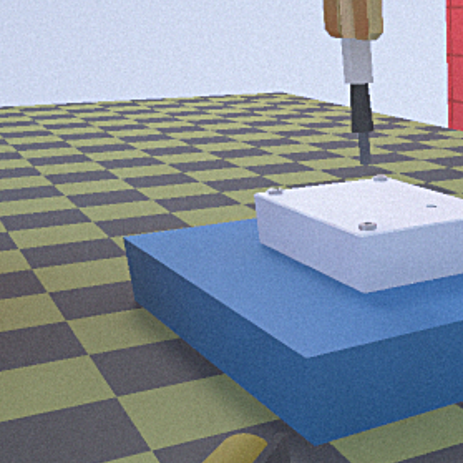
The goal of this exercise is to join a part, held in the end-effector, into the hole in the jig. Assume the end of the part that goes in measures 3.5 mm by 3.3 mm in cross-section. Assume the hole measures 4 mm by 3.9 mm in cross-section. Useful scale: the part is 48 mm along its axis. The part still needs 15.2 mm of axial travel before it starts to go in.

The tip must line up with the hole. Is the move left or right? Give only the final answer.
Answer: Right
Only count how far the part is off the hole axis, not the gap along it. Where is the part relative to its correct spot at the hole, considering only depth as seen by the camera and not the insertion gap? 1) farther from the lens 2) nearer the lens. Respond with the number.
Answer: 2
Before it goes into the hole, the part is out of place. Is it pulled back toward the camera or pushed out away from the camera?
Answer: Pulled back
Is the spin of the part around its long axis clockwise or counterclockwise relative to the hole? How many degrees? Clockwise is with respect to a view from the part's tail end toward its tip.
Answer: Can't tell exactly from this view: somewhere between 39° clockwise and 28° counterclockwise. A closer look or another angle would help.
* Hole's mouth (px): (431, 206)
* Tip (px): (365, 164)
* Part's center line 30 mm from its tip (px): (357, 56)
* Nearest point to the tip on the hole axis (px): (430, 157)
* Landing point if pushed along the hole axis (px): (368, 215)
